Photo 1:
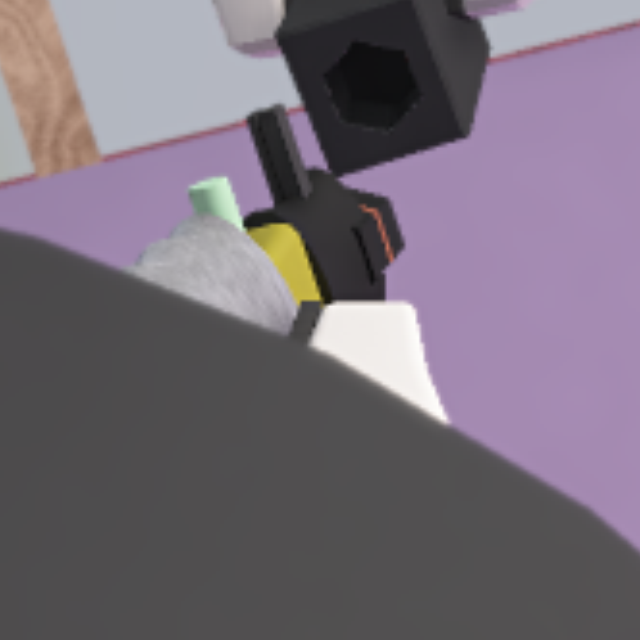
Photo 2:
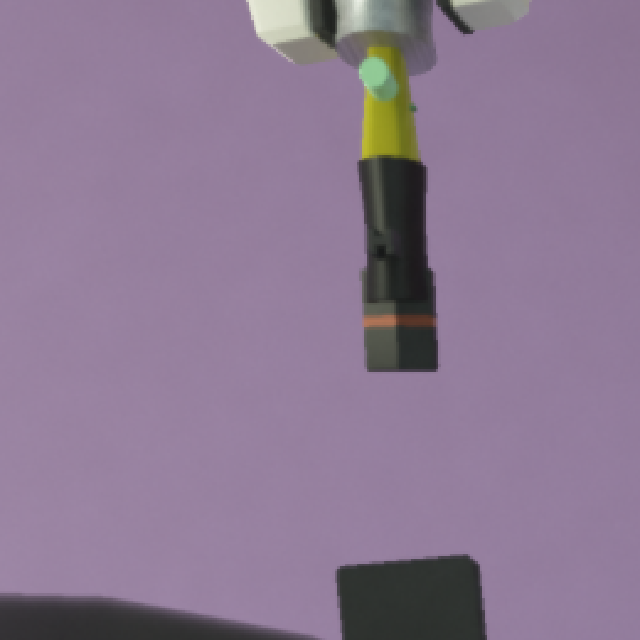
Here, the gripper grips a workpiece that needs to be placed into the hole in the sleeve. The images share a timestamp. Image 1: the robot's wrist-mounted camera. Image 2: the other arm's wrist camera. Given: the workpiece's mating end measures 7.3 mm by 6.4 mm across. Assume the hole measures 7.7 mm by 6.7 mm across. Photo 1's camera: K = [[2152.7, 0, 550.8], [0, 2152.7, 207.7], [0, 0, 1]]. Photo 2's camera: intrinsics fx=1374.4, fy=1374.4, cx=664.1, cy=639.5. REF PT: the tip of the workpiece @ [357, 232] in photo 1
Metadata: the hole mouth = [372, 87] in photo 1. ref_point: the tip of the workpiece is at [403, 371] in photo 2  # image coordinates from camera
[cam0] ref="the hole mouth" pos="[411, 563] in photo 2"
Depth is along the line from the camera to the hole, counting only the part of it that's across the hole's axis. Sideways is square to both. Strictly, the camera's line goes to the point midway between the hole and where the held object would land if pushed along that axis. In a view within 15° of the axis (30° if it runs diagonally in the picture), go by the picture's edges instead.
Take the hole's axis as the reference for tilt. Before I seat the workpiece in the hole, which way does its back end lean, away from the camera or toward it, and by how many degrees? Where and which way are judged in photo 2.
Toward the camera, by 9 degrees.
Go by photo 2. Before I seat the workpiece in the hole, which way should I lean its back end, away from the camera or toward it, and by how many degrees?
Away from the camera, by 9 degrees.
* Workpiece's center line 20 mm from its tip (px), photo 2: [391, 149]
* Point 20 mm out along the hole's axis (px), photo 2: [389, 343]
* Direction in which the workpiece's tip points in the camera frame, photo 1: [0.16, -0.24, 0.96]
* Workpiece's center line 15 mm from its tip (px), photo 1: [300, 290]
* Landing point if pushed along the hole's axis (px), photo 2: [422, 565]
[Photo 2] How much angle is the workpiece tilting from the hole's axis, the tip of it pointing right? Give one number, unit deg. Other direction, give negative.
-3
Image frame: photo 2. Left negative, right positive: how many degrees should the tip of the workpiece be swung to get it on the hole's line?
3°
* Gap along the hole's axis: 0.0183 m
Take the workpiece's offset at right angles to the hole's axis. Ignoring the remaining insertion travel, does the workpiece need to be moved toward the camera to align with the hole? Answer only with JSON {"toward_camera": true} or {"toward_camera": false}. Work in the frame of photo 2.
{"toward_camera": true}
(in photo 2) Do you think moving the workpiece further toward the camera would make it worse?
No
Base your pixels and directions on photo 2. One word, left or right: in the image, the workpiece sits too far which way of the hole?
right
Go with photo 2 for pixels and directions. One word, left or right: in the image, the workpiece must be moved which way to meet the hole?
left
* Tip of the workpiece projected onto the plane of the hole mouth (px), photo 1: [387, 144]
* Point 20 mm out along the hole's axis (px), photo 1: [336, 177]
